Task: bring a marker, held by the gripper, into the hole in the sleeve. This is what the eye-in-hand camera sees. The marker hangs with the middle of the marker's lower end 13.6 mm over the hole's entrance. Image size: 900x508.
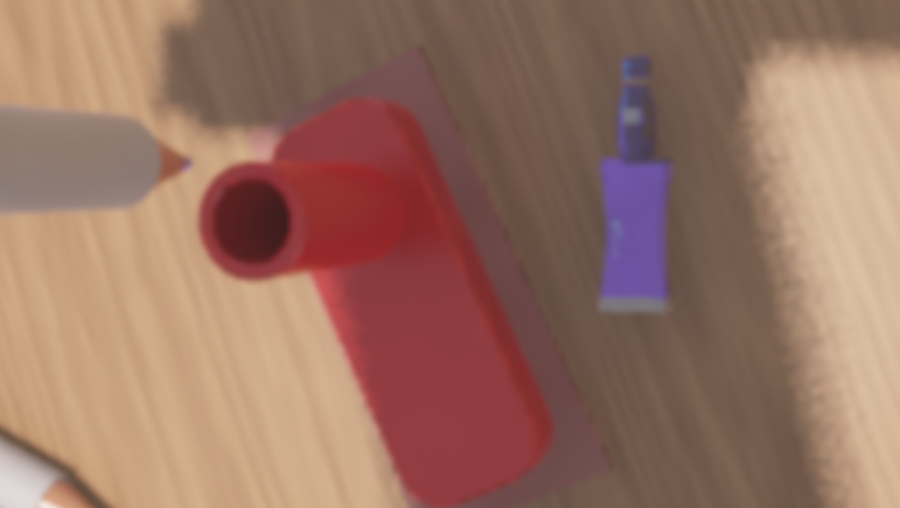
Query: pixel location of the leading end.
(189, 163)

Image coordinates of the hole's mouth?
(250, 221)

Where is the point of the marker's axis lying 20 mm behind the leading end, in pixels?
(126, 162)

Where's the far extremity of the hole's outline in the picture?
(211, 222)

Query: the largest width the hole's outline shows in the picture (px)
87

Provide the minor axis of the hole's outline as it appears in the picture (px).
78

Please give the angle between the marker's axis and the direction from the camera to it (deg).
28

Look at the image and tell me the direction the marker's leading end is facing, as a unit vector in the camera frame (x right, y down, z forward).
[0.33, -0.03, 0.95]

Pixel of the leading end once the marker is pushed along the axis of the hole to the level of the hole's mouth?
(226, 164)

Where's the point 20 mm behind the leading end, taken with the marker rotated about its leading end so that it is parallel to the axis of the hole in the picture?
(126, 162)

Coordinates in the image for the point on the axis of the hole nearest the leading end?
(215, 224)

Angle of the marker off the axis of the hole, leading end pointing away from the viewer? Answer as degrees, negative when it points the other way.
0

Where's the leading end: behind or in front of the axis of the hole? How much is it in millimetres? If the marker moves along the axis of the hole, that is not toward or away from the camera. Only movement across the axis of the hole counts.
4.4 mm behind

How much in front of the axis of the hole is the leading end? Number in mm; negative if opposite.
-4.4
